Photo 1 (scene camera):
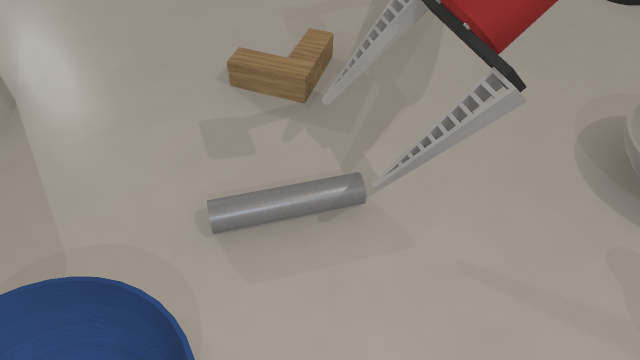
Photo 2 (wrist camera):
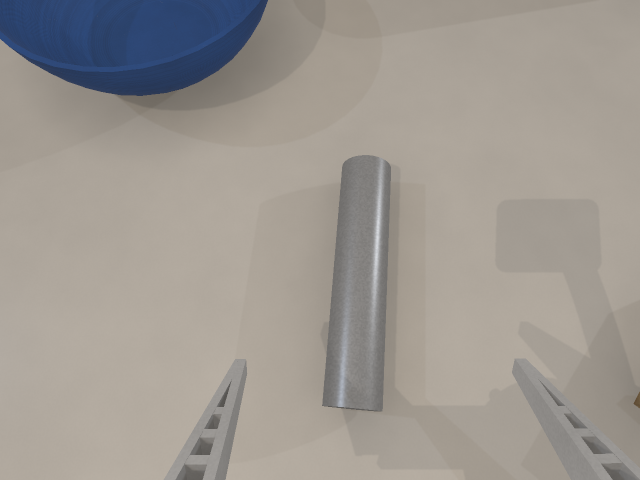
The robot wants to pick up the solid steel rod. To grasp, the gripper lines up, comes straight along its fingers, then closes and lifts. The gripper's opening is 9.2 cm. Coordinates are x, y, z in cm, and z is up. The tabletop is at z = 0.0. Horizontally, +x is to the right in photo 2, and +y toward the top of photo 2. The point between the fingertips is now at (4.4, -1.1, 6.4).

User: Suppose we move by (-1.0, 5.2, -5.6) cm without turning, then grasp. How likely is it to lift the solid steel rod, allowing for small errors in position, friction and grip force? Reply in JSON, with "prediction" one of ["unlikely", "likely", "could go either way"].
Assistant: {"prediction": "likely"}
